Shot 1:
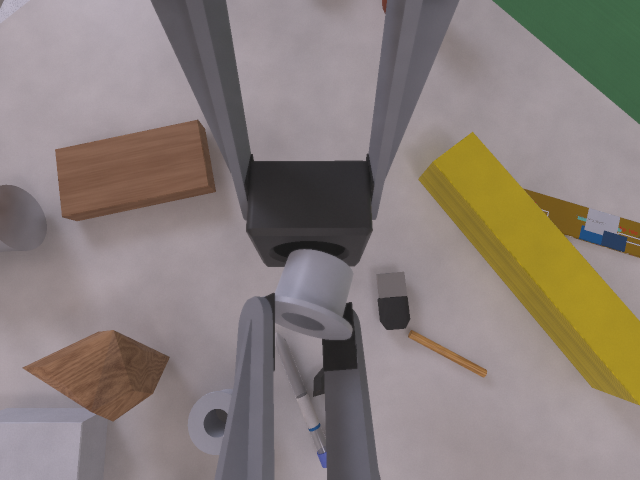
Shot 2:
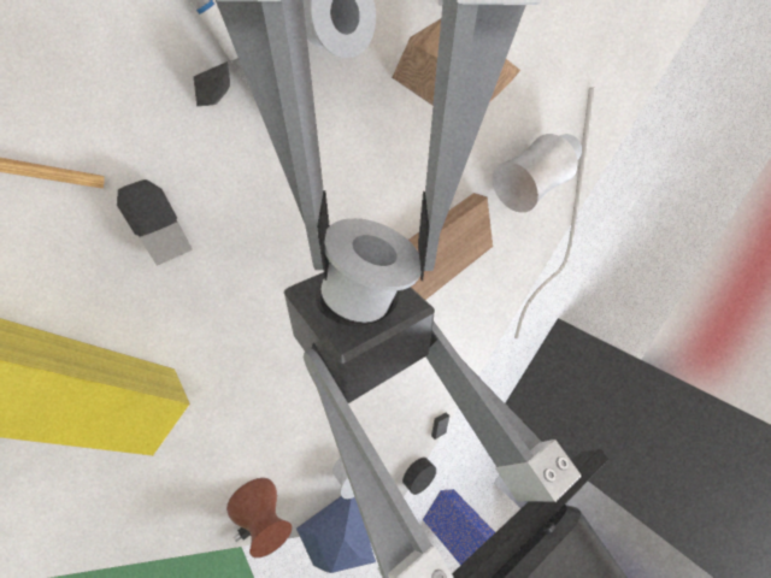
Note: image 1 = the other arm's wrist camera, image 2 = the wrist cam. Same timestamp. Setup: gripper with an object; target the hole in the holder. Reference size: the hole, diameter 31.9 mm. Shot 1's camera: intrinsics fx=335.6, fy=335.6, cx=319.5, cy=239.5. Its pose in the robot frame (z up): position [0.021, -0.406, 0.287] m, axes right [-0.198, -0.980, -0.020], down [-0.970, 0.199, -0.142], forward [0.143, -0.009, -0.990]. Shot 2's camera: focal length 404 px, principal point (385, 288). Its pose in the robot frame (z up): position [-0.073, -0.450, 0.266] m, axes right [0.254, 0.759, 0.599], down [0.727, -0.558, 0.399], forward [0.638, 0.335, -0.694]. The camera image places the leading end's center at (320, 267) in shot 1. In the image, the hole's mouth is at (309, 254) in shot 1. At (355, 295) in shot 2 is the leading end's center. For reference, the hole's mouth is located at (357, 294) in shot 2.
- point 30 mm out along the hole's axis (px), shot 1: (309, 323)
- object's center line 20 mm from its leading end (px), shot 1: (306, 311)
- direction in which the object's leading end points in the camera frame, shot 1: [0.28, -0.83, 0.48]
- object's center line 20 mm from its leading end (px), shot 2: (371, 258)
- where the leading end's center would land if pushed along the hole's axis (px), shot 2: (356, 308)
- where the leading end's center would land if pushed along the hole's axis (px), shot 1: (320, 249)
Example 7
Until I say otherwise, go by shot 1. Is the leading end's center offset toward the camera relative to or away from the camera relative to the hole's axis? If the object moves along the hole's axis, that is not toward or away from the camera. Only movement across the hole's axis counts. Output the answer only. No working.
toward
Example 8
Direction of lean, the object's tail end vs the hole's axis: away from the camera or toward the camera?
toward
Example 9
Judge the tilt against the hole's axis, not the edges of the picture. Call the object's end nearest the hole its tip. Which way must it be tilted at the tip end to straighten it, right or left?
left
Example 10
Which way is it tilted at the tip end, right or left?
right
